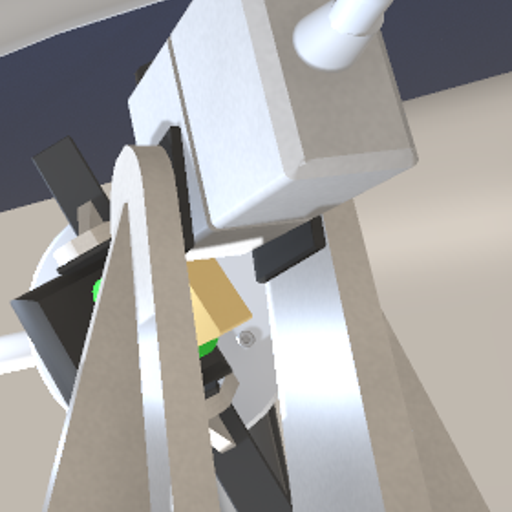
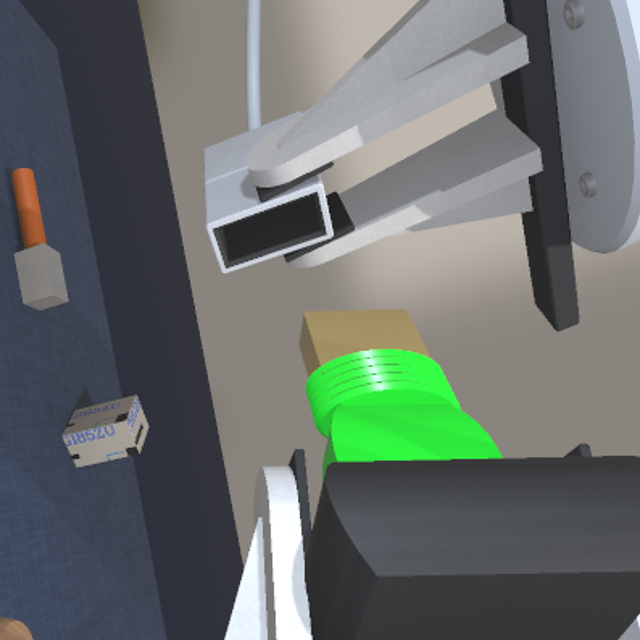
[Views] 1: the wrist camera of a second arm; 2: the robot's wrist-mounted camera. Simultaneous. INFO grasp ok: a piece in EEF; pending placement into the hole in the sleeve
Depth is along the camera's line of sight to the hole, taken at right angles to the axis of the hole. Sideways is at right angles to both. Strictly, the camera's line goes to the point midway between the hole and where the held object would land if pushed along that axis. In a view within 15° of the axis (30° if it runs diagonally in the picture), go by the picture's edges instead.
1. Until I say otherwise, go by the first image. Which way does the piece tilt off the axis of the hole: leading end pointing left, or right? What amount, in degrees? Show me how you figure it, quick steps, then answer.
Leading end at [205, 276]
10 mm back along its center line: [188, 288]
If it were straight, that would be at [188, 285]
The difference has a component of 0.0 px right
At about 5.06 px/mm, that's 0.0 / 5.06 = 0.0 mm
Its tail end leans asin(0.0 / 10) = 0° that way
Answer: 0°
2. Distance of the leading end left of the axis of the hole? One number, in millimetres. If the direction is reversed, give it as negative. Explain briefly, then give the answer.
Leading end at [205, 276], hole at [185, 173]
Gap along the axis ≈ 29.1 mm
Pushed straight in, it lands at [271, 242]
Its miss has a component of 78.5 px right
Scale that way ≈ 6.55 px/mm
Offset = 78.5 / 6.55 = 12.0 mm
Answer: -12.0
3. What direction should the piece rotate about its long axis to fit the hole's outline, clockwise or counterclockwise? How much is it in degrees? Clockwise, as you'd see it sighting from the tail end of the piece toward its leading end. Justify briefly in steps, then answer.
Across its leading end, its midline runs from [176, 230] to [236, 323]
Matched to the hole, that would run from [193, 225] to [218, 329]
So it's rolled about 21° clockwise
Answer: 21° counterclockwise
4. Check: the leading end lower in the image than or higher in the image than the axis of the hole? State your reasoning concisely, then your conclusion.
Leading end at [205, 276], hole at [185, 173]
Gap along the axis ≈ 29.1 mm
Pushed straight in, it lands at [271, 242]
Its miss has a component of 69.4 px down in the image
Scale that way ≈ 6.35 px/mm
Offset = 69.4 / 6.35 = 10.9 mm
Answer: lower
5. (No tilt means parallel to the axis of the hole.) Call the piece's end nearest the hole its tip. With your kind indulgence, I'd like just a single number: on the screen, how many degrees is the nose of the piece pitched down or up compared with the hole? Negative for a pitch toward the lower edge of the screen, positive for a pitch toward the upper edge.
+3°
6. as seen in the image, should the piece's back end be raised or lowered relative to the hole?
it should be raised.
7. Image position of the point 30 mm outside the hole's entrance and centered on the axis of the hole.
[135, 220]
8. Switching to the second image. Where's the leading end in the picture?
[351, 325]
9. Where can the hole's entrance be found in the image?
[269, 231]
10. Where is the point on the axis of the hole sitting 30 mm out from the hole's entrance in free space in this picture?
[281, 303]
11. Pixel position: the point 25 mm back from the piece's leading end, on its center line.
[380, 399]
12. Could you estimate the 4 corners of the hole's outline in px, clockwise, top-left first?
[217, 231], [314, 197], [321, 232], [228, 263]
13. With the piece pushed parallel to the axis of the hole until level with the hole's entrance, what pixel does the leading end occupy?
[331, 254]
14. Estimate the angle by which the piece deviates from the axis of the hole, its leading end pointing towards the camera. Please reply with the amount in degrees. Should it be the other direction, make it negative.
0
